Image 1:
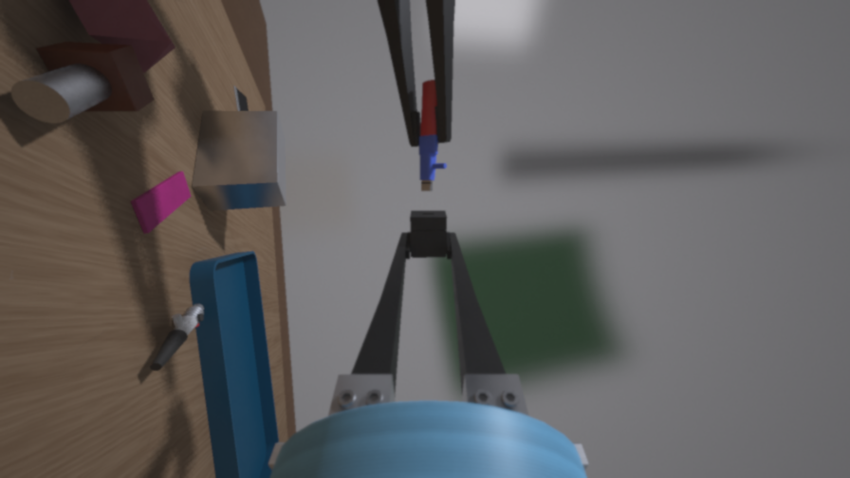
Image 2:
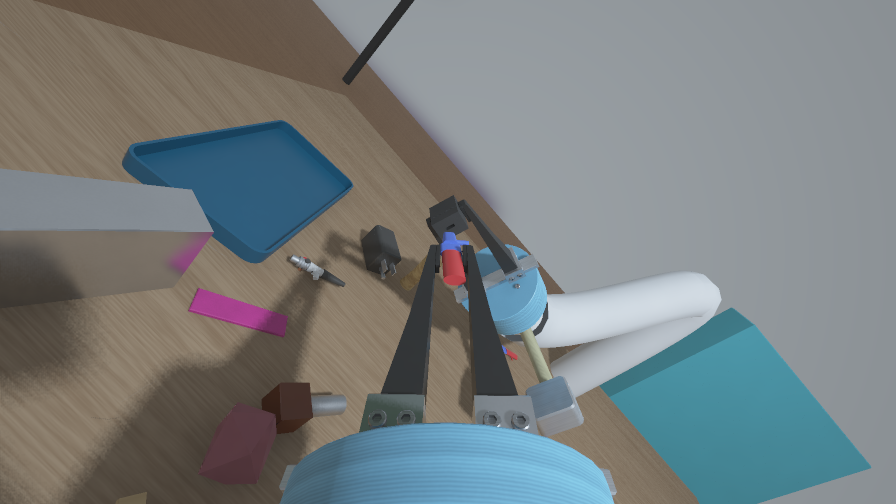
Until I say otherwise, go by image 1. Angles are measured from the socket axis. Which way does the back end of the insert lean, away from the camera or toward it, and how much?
Away from the camera, 12 degrees.
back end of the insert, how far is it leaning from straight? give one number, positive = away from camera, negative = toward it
+12°
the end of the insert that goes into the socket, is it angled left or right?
left
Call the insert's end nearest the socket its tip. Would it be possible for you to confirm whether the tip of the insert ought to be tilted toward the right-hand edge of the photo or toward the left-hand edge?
It ought to be tilted toward the right-hand edge.
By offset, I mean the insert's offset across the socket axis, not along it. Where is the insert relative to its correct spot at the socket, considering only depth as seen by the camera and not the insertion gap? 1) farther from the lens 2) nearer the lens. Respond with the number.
1
